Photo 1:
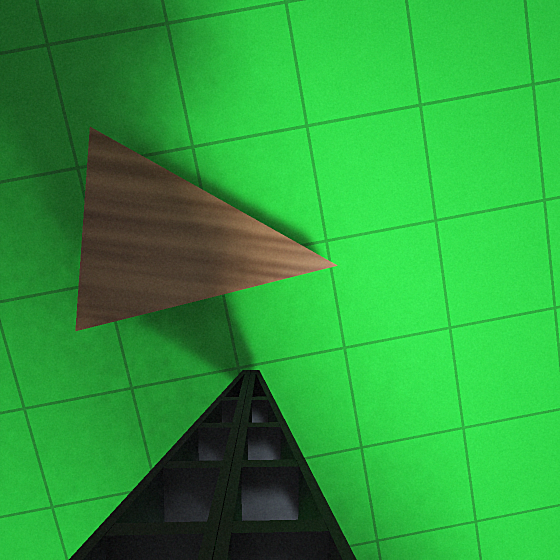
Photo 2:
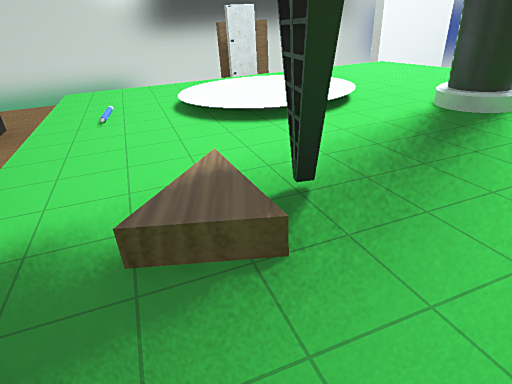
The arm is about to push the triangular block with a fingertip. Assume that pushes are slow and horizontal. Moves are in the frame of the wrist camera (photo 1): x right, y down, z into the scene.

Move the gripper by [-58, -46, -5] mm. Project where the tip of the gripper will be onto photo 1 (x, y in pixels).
[116, 281]

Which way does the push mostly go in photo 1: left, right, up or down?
left

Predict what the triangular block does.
It slides, and turns clockwise by about 25° (seen from above).

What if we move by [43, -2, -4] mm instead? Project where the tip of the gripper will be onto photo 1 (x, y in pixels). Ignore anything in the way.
[347, 381]
